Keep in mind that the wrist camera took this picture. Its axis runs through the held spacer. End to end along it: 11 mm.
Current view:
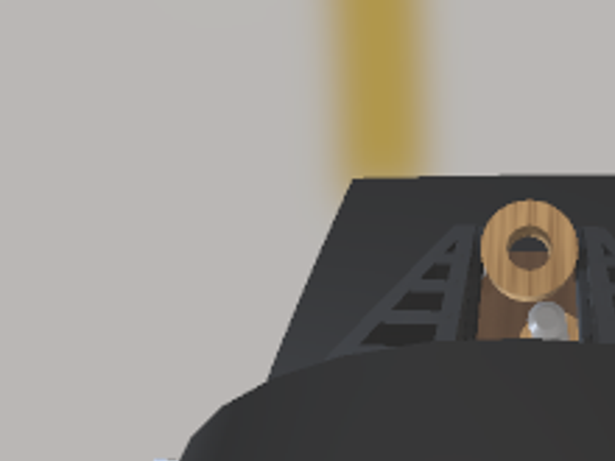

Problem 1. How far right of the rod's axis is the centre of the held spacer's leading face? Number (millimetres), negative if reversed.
-3.0
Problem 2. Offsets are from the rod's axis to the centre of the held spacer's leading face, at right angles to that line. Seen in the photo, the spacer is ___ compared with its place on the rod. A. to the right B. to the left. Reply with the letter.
B
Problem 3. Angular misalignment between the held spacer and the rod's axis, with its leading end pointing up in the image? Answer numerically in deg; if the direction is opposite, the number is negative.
8
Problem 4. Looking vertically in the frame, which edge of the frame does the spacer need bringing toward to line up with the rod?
The bottom edge
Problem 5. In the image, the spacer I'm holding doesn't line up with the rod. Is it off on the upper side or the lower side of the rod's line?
upper
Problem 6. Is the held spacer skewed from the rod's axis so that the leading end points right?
no
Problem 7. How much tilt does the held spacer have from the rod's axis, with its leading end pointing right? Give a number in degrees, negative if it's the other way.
-4
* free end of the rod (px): (546, 318)
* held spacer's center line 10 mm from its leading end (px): (529, 248)
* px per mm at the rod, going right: 5.5
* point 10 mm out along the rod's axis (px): (543, 307)
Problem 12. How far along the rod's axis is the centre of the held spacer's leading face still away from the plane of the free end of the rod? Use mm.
Can't tell exactly when looking along the axis: probably 0 to 12 mm. A look from the side would settle it.
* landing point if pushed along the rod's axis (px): (530, 260)
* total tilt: 9 deg
